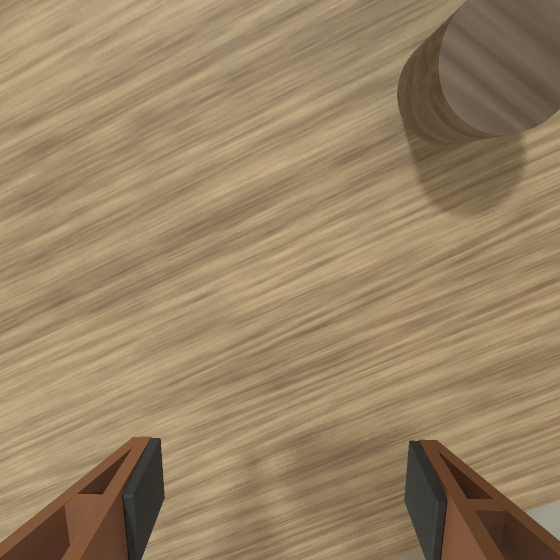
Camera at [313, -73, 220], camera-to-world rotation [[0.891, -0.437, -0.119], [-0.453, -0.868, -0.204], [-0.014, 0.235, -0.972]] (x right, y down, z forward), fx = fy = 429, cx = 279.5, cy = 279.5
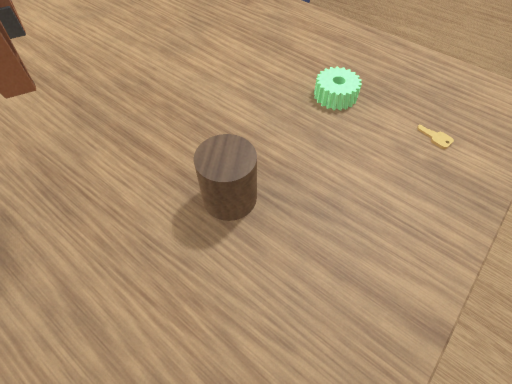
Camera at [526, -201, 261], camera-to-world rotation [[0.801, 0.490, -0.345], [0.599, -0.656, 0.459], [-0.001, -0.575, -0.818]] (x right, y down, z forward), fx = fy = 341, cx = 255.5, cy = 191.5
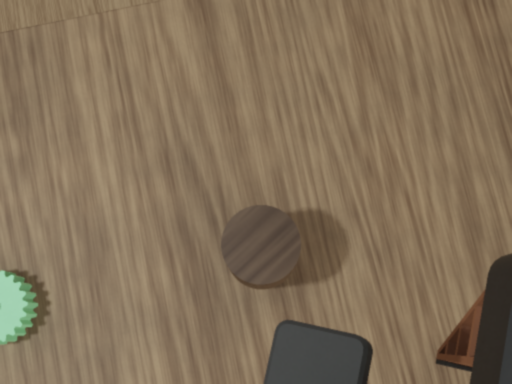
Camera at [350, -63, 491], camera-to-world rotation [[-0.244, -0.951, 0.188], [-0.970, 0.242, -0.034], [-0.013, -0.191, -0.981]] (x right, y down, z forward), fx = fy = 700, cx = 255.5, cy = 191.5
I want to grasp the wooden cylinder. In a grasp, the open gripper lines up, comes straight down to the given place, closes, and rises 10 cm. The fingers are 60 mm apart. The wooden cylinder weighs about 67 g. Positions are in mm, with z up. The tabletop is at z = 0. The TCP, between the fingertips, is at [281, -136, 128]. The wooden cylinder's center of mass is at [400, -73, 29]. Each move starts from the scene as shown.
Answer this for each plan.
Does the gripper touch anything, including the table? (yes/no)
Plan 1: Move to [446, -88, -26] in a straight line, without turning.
yes
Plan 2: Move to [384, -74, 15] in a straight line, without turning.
yes
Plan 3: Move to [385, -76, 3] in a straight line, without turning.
yes
